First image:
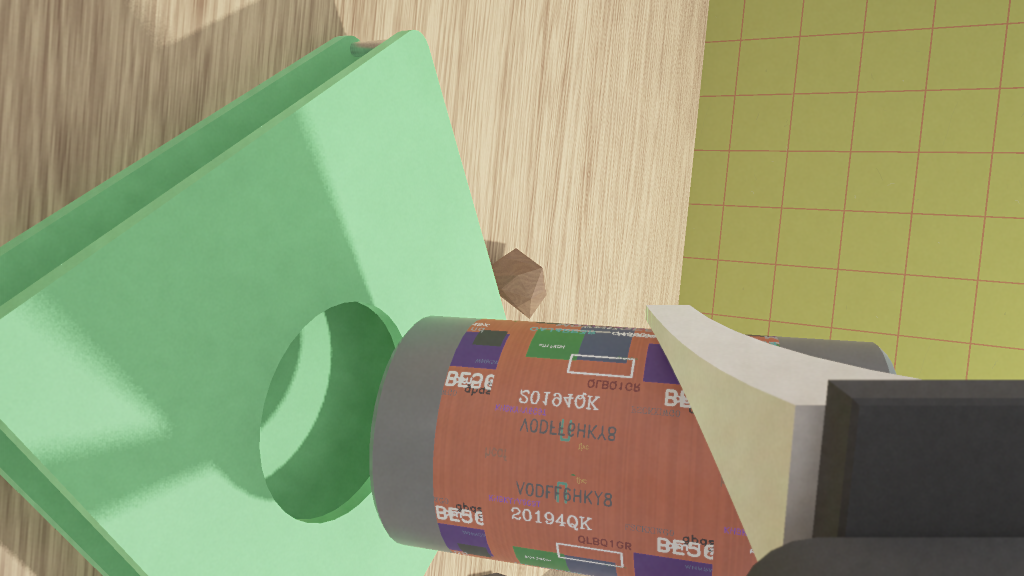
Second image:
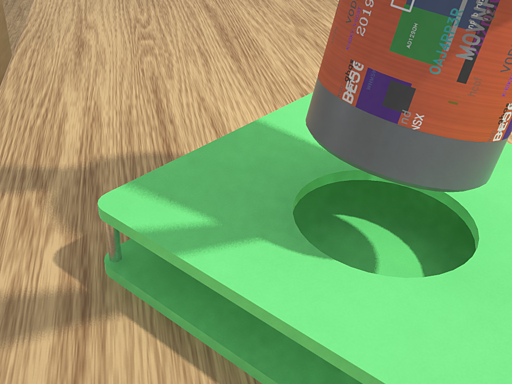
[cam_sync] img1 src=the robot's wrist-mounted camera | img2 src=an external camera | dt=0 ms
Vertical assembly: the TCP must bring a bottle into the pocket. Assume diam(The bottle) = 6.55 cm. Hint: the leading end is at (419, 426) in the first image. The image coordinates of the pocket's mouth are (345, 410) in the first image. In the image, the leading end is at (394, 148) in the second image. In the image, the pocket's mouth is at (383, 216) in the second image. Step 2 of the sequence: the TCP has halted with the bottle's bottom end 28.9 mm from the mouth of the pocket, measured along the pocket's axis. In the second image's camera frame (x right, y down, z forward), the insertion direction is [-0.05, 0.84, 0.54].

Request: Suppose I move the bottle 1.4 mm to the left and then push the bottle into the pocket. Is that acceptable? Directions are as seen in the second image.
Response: Not yet. That move goes the wrong way. Tilt the bottle's back end 8° to the left and 8° toward the viewer, pivoting on its leading end. Shift the bottle 1.4 mm to the right. Then guide it straight in.
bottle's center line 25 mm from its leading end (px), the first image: (500, 435)
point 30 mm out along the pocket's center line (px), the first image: (424, 429)
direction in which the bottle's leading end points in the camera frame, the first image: [-0.96, -0.04, 0.28]
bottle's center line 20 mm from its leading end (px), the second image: (414, 94)
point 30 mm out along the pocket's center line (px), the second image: (398, 146)
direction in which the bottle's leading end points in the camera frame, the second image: [-0.22, 0.87, 0.45]
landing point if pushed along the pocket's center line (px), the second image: (380, 215)
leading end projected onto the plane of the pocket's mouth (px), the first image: (343, 409)
